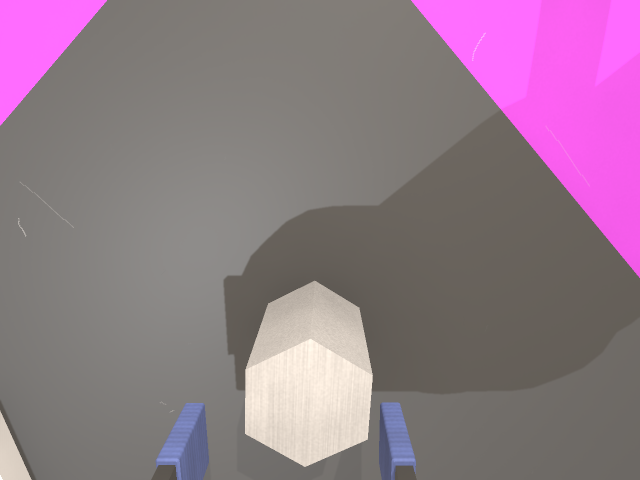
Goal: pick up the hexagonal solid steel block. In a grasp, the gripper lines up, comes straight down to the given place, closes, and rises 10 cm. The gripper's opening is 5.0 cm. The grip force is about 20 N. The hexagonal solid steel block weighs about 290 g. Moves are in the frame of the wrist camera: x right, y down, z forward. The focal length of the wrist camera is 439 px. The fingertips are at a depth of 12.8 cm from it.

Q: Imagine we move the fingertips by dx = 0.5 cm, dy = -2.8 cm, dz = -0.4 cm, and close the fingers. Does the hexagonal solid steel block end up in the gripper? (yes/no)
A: yes

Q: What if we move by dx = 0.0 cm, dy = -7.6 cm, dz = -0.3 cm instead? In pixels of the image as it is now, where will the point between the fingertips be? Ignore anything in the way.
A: [292, 169]

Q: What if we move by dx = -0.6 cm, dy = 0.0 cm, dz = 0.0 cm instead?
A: [272, 432]
